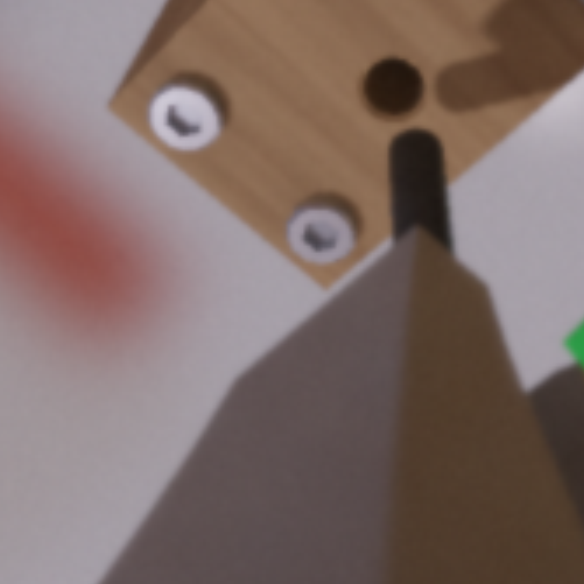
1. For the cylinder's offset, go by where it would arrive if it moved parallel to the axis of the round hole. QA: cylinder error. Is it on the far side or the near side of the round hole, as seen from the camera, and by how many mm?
Far side, 2 mm
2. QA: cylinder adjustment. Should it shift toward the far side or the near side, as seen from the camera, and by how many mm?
Near side, 2 mm
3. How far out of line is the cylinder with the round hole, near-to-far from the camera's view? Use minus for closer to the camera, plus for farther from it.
+2 mm
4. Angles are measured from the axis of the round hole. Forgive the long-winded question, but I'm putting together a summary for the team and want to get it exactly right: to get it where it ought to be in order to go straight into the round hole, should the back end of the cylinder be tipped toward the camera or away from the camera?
Toward
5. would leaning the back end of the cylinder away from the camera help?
no
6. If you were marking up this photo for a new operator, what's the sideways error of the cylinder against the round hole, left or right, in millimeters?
Right, 3 mm
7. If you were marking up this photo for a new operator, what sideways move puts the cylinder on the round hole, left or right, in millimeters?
Left, 3 mm
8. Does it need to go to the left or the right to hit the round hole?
left
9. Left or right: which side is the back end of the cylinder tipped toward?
Right
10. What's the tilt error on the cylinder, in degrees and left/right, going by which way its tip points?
6° left
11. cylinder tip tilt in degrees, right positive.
-6
